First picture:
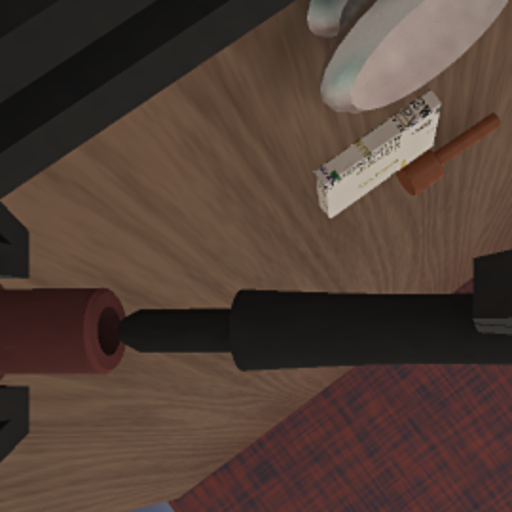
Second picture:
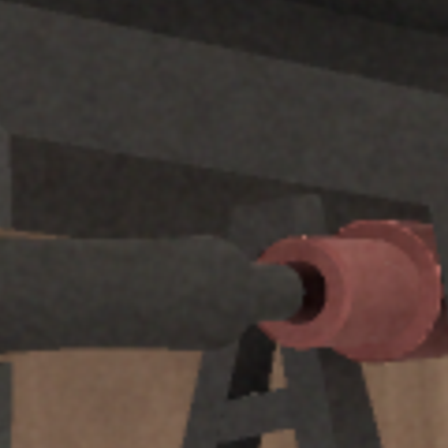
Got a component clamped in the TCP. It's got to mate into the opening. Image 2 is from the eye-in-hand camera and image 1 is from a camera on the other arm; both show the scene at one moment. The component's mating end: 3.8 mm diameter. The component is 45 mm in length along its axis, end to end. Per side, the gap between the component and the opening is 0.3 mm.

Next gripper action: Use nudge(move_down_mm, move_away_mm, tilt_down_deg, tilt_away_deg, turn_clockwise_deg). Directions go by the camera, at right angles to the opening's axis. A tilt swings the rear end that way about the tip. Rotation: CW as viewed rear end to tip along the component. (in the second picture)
nudge(0.0, 0.0, 0, 0, 0)
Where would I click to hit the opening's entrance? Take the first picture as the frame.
(109, 331)
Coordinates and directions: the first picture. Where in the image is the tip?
(123, 330)
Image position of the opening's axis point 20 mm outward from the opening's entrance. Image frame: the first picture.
(332, 329)
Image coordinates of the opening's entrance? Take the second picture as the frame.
(297, 292)
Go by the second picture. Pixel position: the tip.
(288, 292)
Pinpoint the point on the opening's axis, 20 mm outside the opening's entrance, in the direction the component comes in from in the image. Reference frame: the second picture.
(133, 293)
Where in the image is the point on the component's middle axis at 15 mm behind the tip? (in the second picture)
(168, 293)
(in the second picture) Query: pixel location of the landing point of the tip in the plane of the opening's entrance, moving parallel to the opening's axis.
(297, 292)
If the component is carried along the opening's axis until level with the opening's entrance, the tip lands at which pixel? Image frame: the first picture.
(109, 331)
